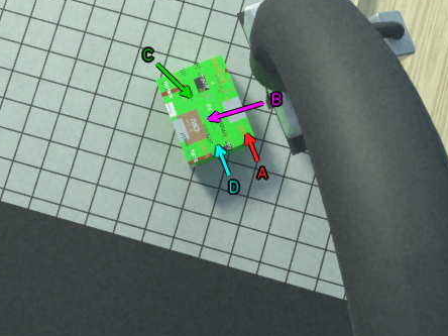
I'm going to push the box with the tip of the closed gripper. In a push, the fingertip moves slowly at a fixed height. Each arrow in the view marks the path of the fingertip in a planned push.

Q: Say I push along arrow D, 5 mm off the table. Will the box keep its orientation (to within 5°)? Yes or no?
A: Yes
